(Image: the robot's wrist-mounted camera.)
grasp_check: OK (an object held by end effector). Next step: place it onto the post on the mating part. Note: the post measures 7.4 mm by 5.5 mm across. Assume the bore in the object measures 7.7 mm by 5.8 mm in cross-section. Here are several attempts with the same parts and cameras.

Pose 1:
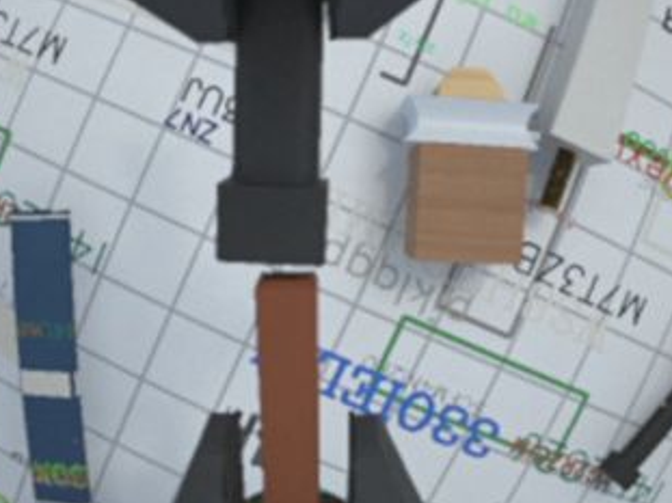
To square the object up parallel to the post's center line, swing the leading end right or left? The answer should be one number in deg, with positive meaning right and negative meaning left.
3
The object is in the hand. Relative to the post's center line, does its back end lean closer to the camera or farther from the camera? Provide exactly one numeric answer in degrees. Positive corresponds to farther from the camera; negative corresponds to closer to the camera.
1
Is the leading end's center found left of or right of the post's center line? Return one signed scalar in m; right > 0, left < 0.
-0.0015
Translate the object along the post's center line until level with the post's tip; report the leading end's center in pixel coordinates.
x=274, y=275
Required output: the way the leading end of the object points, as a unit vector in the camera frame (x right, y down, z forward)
[-0.03, 0.99, 0.14]

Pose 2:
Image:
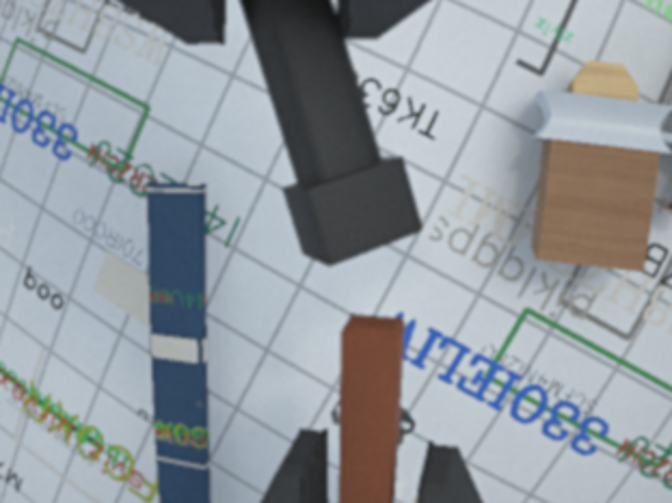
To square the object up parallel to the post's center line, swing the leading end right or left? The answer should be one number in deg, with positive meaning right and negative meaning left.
-16
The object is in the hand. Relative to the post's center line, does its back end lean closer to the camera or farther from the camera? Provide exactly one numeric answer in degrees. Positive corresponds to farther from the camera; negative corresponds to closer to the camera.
4
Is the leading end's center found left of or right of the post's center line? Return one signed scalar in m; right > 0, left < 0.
-0.0016
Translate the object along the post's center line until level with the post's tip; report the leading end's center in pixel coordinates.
x=360, y=324
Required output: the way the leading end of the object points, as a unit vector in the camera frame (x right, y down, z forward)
[0.30, 0.95, 0.12]

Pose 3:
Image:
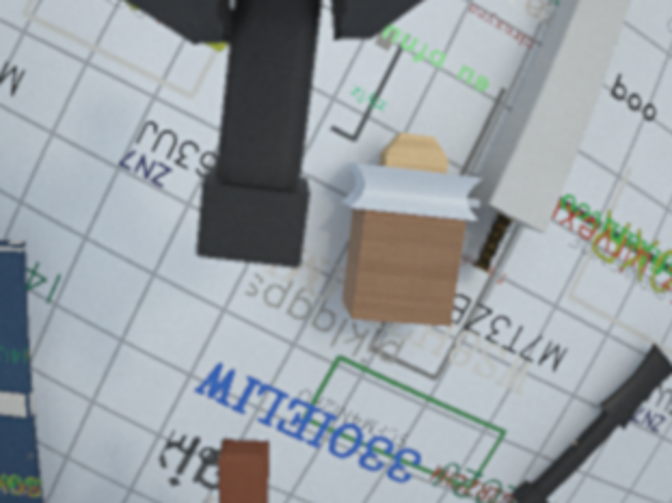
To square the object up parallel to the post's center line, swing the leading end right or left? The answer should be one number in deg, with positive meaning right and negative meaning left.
4
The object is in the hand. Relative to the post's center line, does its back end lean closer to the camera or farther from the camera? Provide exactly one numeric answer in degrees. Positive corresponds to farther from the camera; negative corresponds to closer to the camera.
0
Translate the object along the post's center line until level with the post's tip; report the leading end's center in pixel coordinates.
x=245, y=454
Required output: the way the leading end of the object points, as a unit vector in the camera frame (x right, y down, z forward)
[-0.12, 0.97, 0.22]

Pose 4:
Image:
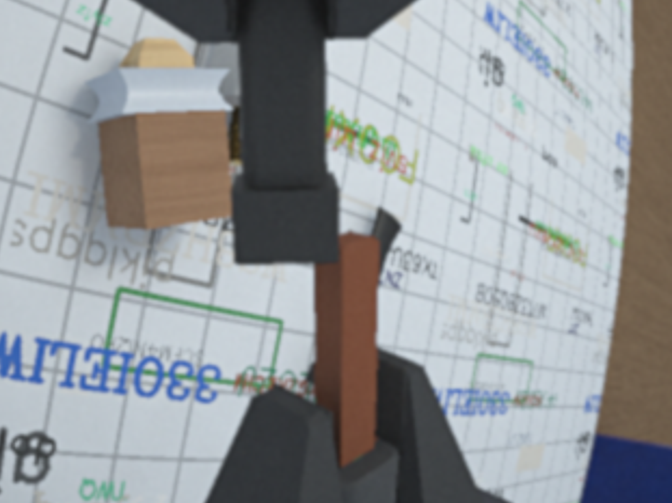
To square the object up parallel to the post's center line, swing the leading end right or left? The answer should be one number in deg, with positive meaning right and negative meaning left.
1
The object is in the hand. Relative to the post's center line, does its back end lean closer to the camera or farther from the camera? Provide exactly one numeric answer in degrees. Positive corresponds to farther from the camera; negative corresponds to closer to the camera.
0
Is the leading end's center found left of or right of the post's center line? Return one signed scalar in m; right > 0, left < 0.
-0.0078
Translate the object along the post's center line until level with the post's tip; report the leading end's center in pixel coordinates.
x=286, y=253
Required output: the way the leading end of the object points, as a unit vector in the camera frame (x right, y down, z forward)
[0.02, 0.97, 0.24]

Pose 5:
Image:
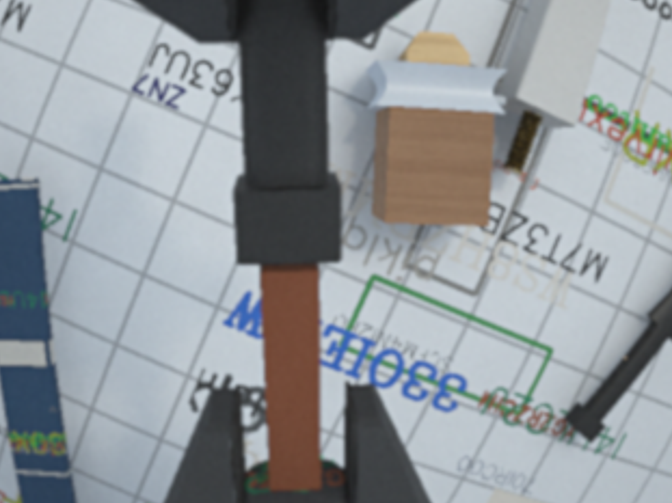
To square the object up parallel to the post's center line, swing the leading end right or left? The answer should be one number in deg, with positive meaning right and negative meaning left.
0
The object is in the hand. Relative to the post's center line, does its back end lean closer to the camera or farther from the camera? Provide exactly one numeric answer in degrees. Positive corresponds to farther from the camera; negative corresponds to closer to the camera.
0
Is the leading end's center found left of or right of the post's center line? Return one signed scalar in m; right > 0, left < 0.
0.0000
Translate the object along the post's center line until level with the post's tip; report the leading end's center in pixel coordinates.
x=289, y=258
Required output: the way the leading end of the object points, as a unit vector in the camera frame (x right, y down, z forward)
[0.03, 0.97, 0.23]

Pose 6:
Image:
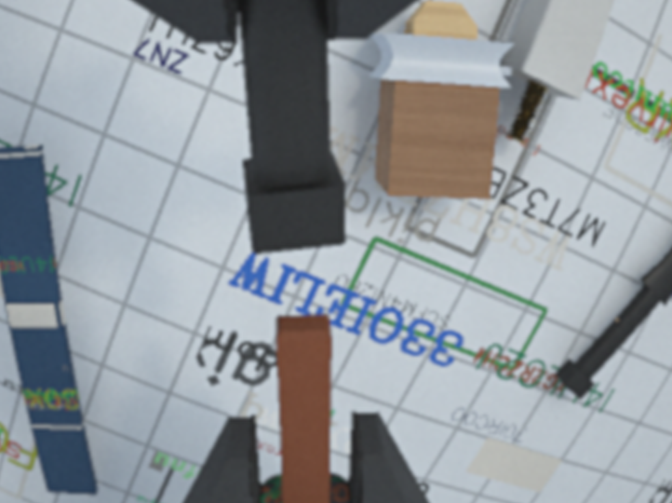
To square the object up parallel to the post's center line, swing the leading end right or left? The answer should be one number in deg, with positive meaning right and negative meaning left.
-1
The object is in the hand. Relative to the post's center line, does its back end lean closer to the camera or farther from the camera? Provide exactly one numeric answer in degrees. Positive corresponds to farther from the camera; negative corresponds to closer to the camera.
-8
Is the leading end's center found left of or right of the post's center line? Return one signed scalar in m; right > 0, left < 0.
-0.0009
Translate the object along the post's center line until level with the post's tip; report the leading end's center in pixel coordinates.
x=296, y=291
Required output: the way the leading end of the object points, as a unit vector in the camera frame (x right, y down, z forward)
[0.06, 0.87, 0.50]

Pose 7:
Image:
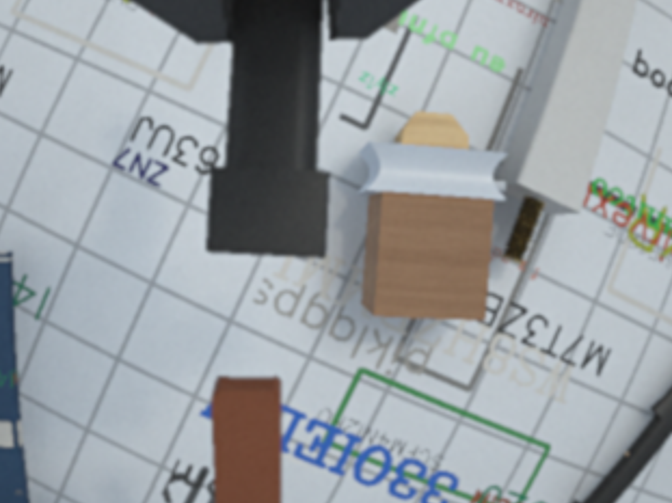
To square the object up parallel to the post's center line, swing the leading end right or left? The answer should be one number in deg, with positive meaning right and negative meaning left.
3
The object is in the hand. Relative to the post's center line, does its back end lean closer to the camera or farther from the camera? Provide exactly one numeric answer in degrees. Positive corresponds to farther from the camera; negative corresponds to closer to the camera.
11
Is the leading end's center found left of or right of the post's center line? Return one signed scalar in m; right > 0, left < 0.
0.0023
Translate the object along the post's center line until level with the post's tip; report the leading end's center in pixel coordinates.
x=267, y=363
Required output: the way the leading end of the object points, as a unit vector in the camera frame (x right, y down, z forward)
[-0.05, 1.00, -0.08]
